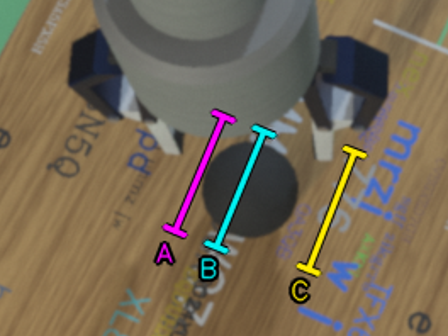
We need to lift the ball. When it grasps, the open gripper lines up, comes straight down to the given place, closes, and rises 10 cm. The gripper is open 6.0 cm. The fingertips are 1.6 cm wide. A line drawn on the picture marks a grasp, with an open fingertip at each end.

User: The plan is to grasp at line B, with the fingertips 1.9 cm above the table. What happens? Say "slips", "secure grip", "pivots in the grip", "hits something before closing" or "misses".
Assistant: secure grip
